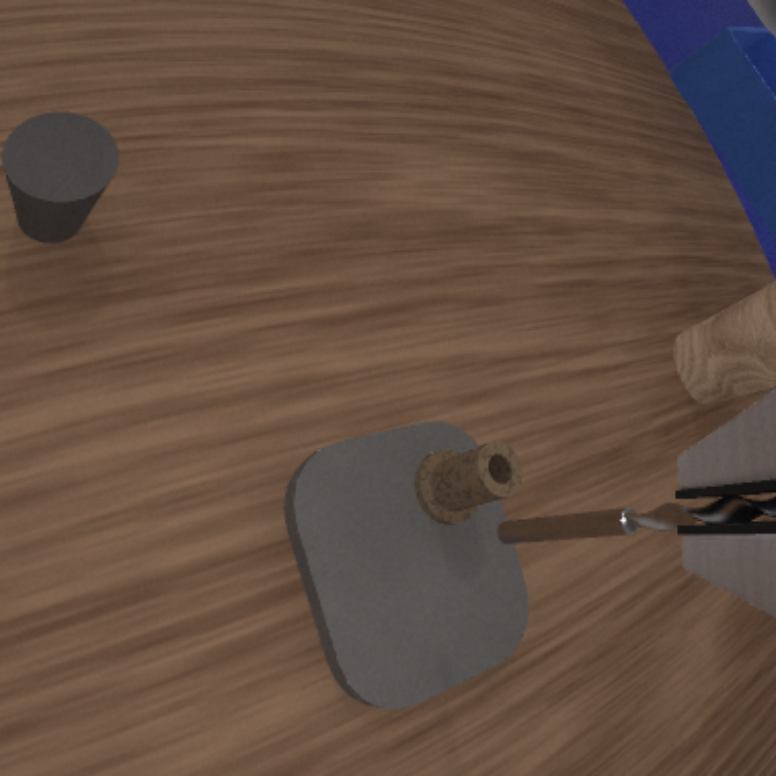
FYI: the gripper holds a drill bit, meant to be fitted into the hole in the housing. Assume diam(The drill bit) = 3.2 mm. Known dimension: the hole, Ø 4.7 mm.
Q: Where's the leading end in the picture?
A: (504, 532)
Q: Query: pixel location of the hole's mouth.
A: (500, 468)
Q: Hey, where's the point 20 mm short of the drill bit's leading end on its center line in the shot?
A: (616, 522)
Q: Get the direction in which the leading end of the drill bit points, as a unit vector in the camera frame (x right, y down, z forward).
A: [-0.43, 0.08, 0.90]
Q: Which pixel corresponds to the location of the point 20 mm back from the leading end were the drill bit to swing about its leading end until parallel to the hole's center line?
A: (612, 508)
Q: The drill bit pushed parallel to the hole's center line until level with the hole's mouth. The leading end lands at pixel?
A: (468, 540)
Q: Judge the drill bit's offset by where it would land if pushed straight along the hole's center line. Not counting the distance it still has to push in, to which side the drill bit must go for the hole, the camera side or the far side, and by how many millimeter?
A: To the far side, 10.3 mm.
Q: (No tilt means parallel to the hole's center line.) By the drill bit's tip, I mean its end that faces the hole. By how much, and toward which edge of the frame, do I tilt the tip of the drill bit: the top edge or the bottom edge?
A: 5° toward the bottom edge
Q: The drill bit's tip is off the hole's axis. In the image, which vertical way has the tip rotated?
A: Up
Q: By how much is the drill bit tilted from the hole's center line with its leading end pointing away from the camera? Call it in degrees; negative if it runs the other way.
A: -1
